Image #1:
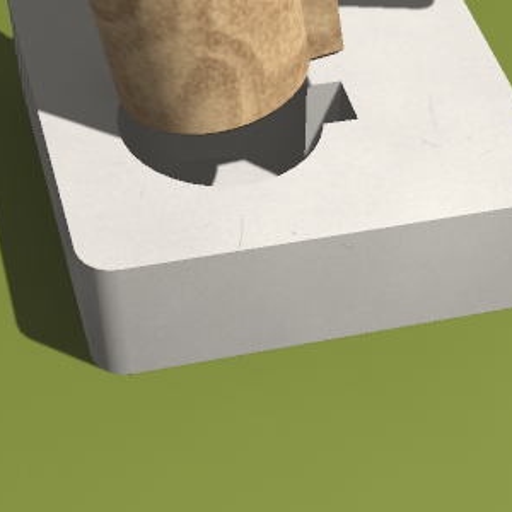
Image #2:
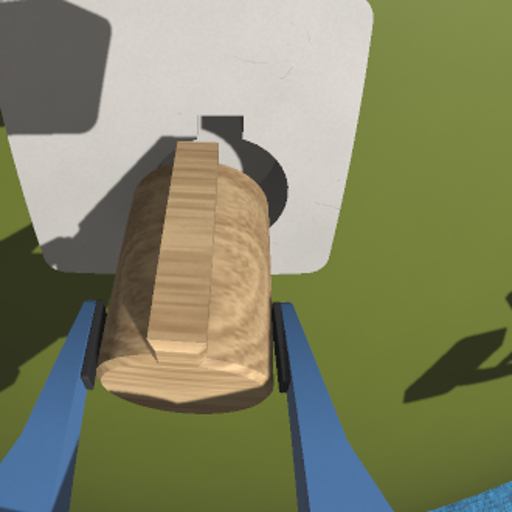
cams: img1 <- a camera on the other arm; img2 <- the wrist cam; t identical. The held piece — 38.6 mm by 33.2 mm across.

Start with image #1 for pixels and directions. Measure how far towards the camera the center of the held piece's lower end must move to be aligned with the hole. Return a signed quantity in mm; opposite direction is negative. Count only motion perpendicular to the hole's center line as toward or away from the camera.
5

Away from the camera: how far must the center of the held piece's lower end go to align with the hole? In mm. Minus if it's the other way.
-5

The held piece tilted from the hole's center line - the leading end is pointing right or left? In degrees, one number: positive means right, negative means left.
10

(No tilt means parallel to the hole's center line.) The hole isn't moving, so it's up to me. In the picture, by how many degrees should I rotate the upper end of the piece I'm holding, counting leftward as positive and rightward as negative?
-10°

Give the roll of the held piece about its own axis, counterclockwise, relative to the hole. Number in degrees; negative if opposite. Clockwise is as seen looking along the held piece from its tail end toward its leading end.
0
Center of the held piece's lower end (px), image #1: (214, 77)
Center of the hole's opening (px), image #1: (220, 117)
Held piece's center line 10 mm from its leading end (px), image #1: (201, 22)
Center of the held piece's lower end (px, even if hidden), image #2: (200, 206)
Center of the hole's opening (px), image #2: (219, 196)
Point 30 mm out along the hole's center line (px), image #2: (222, 286)
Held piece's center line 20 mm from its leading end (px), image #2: (194, 275)
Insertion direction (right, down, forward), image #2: [0.00, -0.55, 0.83]
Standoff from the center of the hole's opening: 4 mm
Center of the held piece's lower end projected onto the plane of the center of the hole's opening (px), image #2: (200, 195)
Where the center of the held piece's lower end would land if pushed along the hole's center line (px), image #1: (215, 100)

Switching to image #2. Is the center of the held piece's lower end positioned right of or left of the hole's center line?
Left

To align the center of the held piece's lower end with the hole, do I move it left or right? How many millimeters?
5 mm right

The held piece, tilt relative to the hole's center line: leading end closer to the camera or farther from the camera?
Closer

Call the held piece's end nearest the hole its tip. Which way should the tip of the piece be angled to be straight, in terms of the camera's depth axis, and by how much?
Away from the camera, 9°
